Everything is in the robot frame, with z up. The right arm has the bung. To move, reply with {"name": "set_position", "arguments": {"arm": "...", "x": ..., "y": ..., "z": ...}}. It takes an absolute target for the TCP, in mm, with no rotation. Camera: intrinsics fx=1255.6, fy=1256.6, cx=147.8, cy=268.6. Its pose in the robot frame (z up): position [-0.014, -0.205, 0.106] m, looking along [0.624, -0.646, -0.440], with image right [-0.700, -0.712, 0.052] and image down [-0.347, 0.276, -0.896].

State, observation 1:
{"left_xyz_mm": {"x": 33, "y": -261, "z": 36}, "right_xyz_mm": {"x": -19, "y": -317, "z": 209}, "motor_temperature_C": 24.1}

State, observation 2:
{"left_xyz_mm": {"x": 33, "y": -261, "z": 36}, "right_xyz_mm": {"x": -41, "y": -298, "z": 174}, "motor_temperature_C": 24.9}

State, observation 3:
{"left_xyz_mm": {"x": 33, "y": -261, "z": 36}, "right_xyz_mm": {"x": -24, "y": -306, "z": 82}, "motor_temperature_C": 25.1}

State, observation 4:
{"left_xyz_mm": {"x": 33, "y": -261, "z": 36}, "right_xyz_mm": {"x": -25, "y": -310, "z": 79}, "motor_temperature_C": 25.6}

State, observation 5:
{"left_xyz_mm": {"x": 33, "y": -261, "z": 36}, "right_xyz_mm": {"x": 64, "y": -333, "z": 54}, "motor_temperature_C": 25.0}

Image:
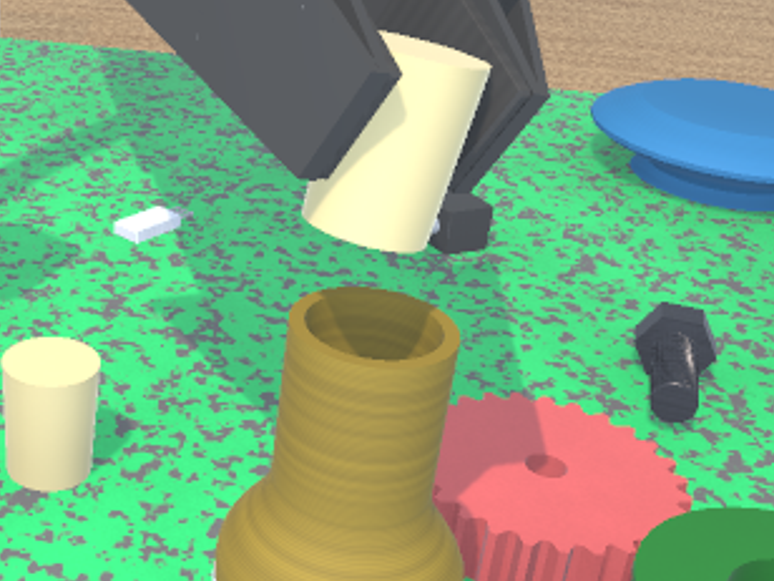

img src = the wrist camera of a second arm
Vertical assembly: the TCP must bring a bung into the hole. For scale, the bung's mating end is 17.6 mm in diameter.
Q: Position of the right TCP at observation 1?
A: {"x": -19, "y": -317, "z": 209}
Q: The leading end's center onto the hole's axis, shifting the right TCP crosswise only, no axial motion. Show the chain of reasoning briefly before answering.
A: Now at {"x": 64, "y": -333, "z": 54}
Move by {"x": -3, "y": 0, "z": 0}
x: 64 - 3 = 61
y: -333 + 0 = -333
z: 54 + 0 = 54
So: {"name": "set_position", "arguments": {"arm": "right", "x": 61, "y": -333, "z": 54}}
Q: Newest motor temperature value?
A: 25.0 C
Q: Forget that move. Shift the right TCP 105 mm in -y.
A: {"name": "set_position", "arguments": {"arm": "right", "x": 64, "y": -438, "z": 54}}
